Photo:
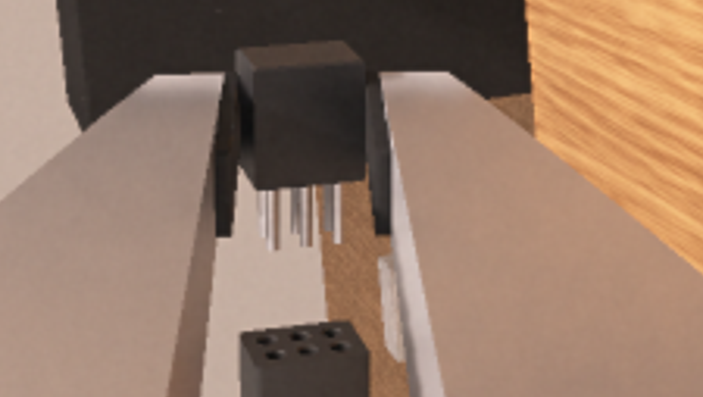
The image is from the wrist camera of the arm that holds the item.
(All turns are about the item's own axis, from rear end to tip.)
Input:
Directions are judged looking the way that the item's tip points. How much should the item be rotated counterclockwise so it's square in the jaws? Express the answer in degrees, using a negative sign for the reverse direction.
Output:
-14
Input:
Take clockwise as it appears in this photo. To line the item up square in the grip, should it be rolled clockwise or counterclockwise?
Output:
clockwise
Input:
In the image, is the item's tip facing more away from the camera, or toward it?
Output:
away
